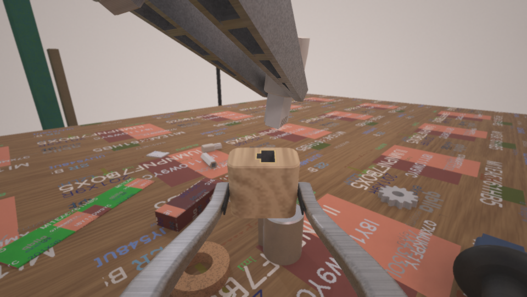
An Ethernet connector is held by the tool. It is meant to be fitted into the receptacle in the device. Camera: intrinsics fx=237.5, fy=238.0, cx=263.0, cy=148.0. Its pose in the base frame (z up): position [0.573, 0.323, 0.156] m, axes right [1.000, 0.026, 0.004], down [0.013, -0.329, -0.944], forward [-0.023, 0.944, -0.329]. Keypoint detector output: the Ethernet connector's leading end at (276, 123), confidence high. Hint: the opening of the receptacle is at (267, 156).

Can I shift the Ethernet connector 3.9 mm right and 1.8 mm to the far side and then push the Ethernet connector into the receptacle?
No. That move goes the wrong way. Swing the Ethernet connector's rear end 7.6 deg left, pivoting on its tip. Twist it 26.2 deg counterclockwise, as seen from its rear end. Move the Ethernet connector 3.9 mm left and 1.8 mm to the far side. Then push it straight in.
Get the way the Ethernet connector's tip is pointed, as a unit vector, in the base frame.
[-0.13, 0.16, -0.98]
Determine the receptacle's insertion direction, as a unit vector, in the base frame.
[0.00, 0.16, -0.99]
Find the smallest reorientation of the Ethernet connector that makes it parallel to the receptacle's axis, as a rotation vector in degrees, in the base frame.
[0, -8, -1]
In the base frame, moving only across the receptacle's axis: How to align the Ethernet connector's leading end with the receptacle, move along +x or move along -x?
-x
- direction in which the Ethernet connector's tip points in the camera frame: [-0.13, 0.87, 0.47]
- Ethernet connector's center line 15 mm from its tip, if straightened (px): (277, 91)
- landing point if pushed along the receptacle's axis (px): (275, 158)
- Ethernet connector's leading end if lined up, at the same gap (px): (268, 122)
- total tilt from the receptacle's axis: 7.6 deg
